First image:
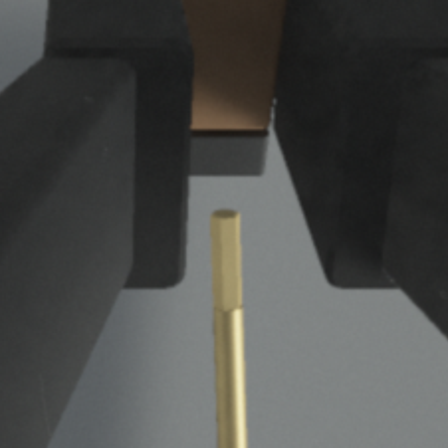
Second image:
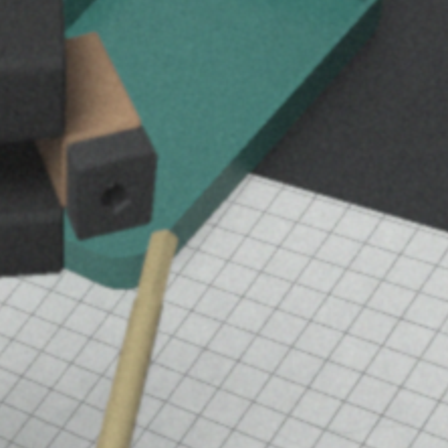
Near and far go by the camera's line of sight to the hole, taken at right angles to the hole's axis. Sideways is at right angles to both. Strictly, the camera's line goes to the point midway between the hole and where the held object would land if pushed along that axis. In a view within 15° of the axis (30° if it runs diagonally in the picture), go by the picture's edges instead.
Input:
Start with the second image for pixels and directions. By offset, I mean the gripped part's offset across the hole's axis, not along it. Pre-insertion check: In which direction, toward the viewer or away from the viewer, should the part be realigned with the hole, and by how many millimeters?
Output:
Away from the viewer, 1.6 mm
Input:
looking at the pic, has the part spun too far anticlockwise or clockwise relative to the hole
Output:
clockwise
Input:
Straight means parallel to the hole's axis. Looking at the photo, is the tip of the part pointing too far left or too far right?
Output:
It's pointing too far right.
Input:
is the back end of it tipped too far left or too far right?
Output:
left
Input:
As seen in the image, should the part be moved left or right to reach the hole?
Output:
Left
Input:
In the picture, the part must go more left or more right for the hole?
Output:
More left
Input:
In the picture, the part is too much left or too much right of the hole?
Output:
Too much right
